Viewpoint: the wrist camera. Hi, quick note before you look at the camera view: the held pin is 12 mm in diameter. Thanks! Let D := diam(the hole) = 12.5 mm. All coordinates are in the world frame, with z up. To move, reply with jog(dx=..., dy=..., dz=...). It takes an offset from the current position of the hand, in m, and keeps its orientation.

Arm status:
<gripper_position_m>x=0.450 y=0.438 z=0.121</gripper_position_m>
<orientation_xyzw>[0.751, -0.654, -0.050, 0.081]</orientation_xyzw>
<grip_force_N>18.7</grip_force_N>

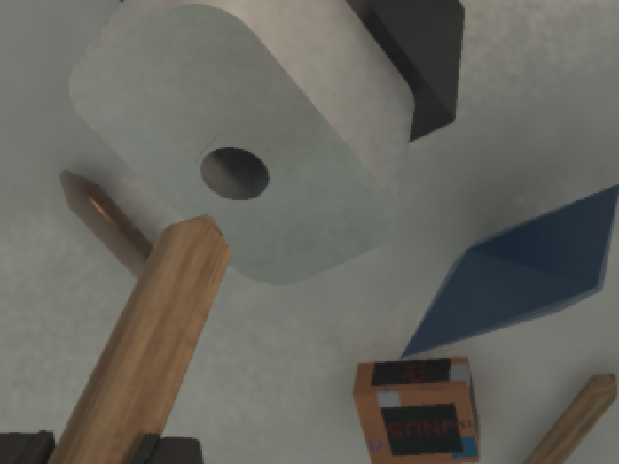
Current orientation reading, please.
[0.751, -0.654, -0.050, 0.081]
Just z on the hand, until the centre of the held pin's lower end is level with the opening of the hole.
jog(dx=0.000, dy=0.000, dz=-0.013)
